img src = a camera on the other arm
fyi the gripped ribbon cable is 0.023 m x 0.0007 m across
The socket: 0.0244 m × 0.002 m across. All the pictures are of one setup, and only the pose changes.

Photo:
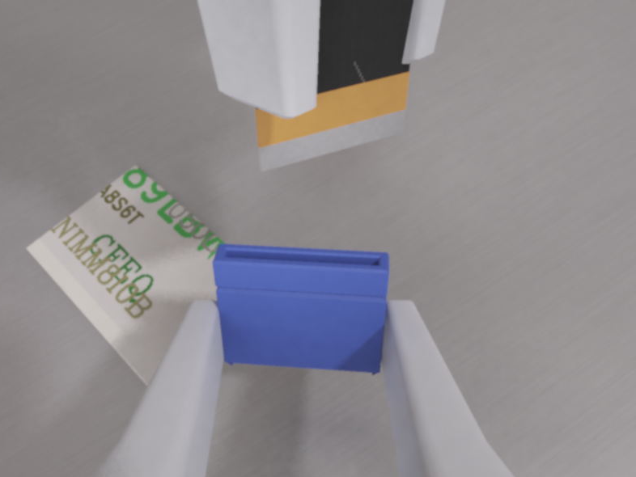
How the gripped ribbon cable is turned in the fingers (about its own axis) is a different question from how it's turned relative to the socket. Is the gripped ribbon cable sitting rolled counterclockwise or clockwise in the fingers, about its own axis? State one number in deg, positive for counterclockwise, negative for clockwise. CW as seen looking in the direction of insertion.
-23
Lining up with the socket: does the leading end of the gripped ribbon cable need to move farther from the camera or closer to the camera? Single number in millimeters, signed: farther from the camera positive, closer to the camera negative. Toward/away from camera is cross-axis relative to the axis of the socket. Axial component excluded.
-3.5
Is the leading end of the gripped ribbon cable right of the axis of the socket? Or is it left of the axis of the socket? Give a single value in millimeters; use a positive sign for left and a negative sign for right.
-4.9
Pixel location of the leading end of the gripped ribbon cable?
[333, 150]

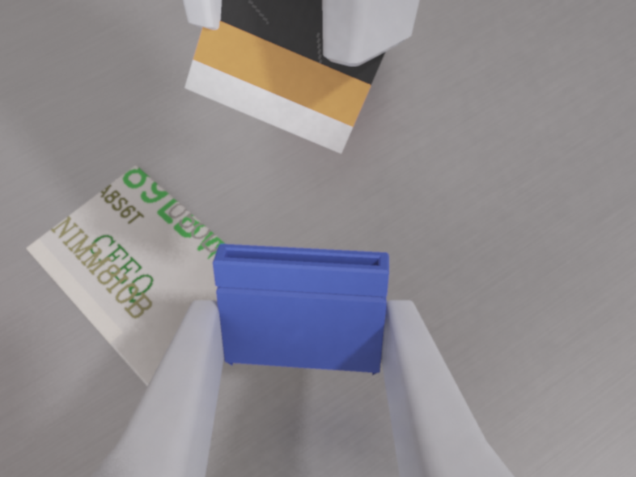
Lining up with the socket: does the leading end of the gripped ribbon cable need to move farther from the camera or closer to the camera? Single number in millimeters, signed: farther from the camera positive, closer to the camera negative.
-0.7
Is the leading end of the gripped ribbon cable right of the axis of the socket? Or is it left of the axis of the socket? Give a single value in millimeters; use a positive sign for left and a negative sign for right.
+4.8
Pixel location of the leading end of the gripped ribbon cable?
[263, 120]

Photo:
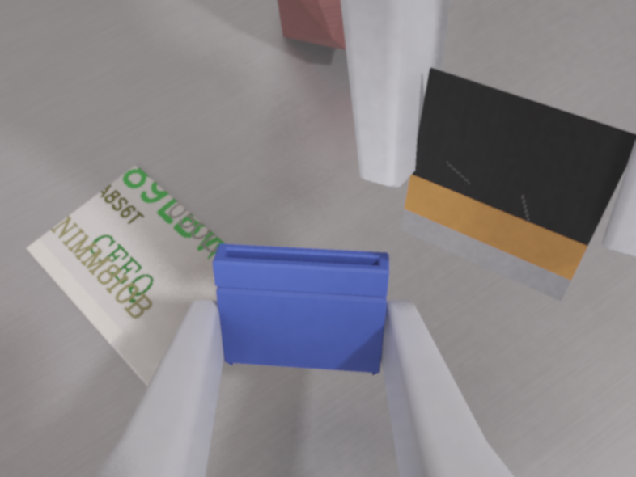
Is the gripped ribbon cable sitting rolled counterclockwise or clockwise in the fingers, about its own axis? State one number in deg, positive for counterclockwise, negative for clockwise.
-3
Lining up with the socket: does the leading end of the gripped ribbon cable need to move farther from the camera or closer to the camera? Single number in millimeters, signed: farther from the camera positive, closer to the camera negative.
+8.0
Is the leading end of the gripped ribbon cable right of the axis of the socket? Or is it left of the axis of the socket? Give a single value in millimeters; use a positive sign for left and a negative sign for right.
-25.4
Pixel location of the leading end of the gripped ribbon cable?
[477, 262]

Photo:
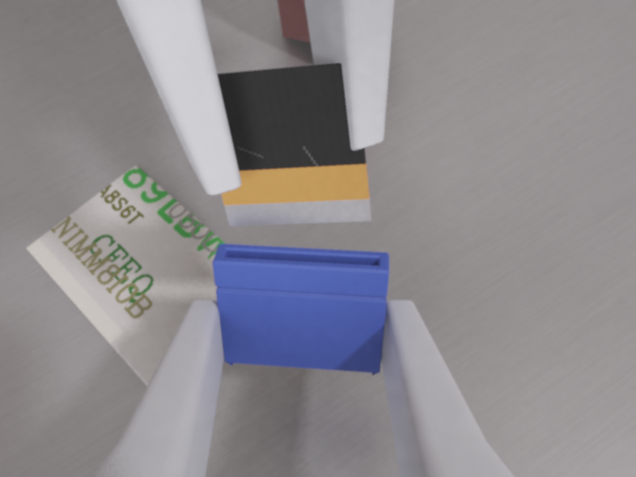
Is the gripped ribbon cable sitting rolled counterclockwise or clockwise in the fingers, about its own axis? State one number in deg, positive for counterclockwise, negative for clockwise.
-30
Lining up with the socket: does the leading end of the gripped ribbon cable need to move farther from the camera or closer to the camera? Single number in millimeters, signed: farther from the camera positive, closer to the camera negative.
-3.9
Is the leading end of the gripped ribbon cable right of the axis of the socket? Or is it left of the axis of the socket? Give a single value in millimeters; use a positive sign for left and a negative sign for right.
+0.2
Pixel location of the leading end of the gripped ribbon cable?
[299, 222]

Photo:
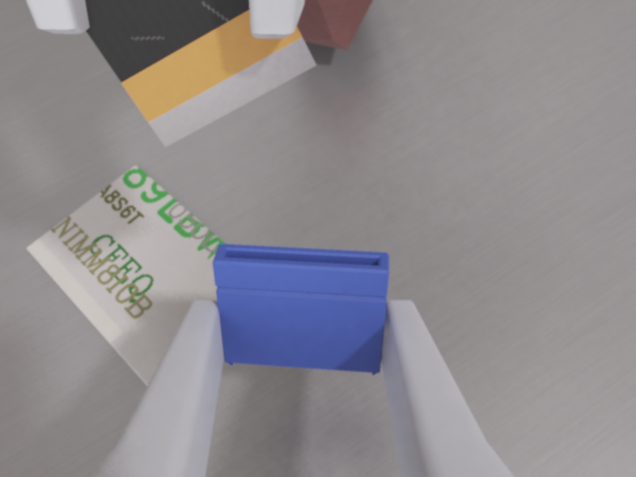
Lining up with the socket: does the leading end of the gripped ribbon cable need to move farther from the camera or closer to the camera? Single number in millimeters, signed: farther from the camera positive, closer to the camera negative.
+0.2
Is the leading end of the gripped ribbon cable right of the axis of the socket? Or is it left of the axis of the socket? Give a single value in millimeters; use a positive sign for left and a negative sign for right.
+7.9
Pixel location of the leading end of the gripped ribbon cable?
[239, 106]

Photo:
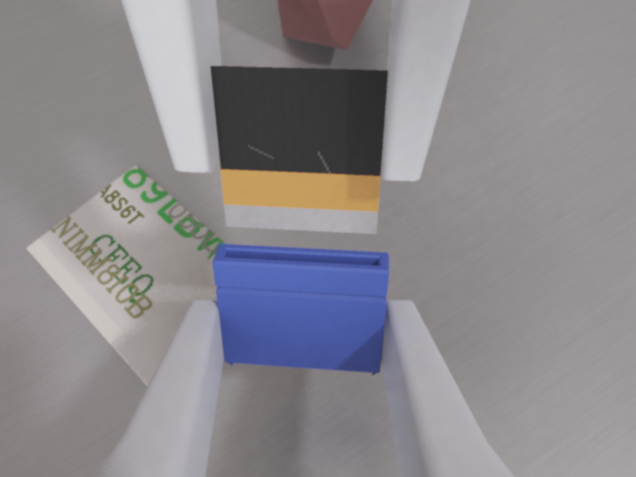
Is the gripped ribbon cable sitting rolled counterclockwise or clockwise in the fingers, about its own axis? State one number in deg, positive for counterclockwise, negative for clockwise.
0
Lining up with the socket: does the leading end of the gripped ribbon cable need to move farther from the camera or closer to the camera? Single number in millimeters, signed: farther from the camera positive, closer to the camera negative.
0.0
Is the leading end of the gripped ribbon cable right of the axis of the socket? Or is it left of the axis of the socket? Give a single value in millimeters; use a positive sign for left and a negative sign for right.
0.0
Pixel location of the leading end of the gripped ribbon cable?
[300, 228]

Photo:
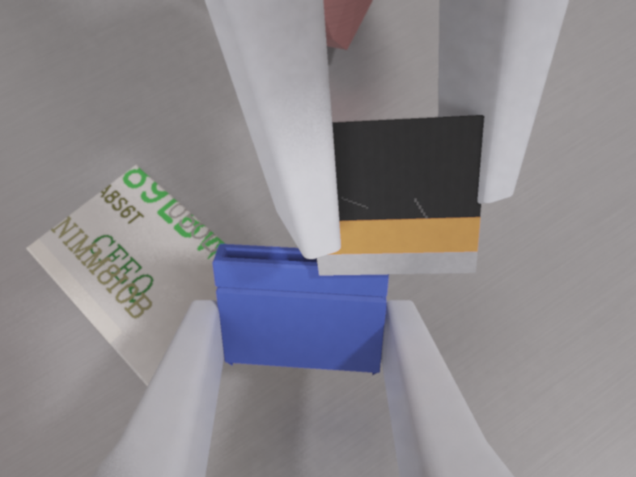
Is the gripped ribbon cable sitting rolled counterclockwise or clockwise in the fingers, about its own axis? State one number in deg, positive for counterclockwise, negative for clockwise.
-26
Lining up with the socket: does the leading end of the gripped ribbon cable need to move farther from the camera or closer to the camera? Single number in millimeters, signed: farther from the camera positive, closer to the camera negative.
+4.6
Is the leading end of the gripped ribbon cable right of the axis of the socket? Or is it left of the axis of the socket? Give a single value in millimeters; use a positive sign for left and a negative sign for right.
-14.6
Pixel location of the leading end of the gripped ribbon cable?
[396, 272]

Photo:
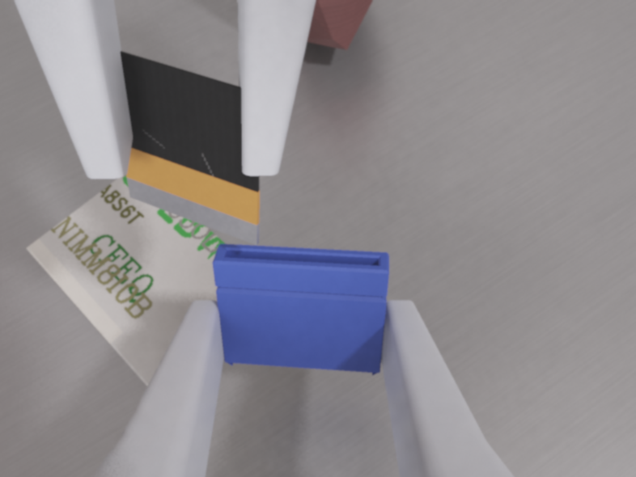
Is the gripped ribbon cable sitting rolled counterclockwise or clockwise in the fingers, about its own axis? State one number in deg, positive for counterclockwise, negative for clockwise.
-32
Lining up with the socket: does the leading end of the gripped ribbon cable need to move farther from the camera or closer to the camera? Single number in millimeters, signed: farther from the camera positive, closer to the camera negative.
-3.9
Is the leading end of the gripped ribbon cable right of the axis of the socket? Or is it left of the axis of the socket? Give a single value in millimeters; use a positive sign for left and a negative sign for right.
+16.4
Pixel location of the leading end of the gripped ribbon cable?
[192, 219]
